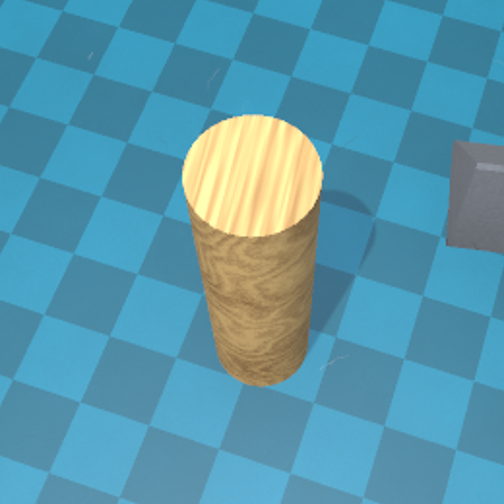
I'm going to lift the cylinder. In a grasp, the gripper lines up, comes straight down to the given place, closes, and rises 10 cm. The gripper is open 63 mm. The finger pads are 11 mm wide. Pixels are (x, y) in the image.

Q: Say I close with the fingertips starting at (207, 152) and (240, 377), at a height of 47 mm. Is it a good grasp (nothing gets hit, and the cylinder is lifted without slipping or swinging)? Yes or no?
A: Yes
